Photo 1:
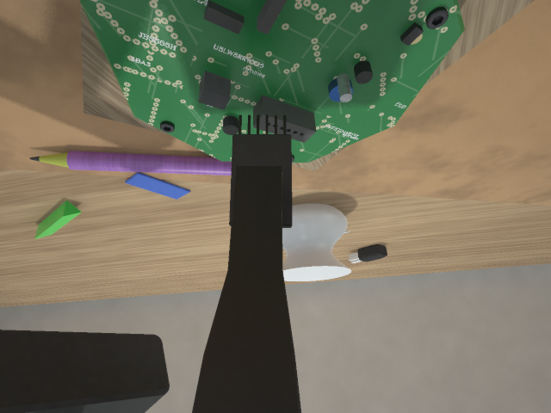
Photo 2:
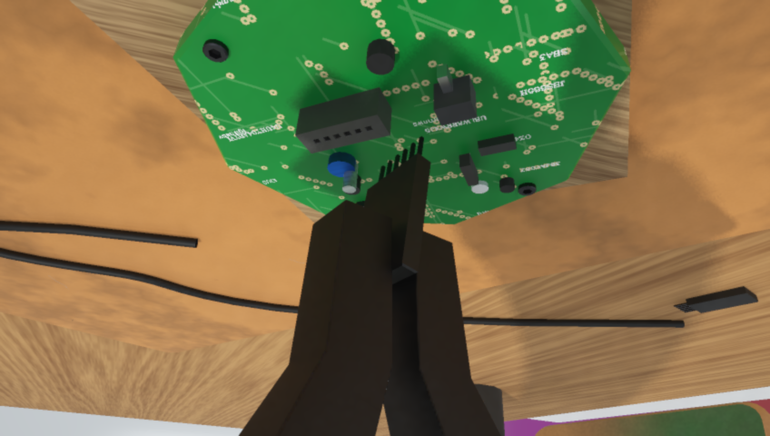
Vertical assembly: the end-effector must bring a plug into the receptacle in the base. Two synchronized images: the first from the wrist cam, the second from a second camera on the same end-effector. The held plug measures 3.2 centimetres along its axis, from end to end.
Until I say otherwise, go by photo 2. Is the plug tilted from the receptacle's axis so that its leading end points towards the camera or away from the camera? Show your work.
If it were straight, the plug would be seen about 53° from end-on
It's seen about 45° from end-on
Its rear end leans 53 - 45 = 8° towards the camera, so its leading end points away from the camera
Answer: away

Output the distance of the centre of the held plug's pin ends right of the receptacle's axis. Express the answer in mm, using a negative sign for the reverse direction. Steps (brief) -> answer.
Leading end at (401, 152), receptacle at (342, 135)
Gap along the axis ≈ 3.2 mm
Pushed straight in, it lands at (402, 141)
Its miss has a component of 60.1 px right
Scale that way ≈ 4.59 px/mm
Offset = 60.1 / 4.59 = 13.1 mm
Answer: 13.1

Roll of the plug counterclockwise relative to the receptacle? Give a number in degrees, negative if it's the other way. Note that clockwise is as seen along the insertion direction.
29

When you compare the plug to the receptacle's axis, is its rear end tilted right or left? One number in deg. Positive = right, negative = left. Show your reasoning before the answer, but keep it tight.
Leading end at (401, 152)
10 mm back along its center line: (395, 187)
If it were straight, that would be at (400, 192)
The difference has a component of 5.1 px left
At about 4.89 px/mm, that's 5.1 / 4.89 = 1.0 mm
Its rear end leans asin(1.0 / 10) = 6° that way, so its leading end points right
Answer: -6

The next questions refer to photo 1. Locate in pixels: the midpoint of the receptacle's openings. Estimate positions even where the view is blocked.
(285, 129)

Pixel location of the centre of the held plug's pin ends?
(262, 115)

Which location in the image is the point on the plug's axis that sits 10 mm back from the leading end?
(262, 147)

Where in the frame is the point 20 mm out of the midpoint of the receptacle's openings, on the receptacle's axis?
(289, 184)

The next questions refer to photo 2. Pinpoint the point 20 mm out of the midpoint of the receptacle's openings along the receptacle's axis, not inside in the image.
(332, 215)

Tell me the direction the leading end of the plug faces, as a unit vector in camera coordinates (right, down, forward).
[0.14, -0.79, 0.60]

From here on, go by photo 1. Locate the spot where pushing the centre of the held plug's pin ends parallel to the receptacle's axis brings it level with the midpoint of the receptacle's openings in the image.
(262, 107)

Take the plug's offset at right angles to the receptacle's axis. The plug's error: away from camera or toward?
Toward the camera.
